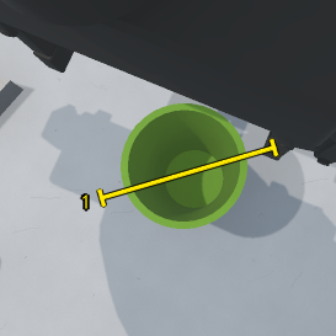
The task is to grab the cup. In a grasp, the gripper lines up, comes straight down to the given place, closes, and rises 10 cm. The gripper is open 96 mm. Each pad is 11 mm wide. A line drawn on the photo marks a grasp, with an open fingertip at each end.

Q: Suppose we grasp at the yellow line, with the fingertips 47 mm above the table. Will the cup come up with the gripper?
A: Yes.
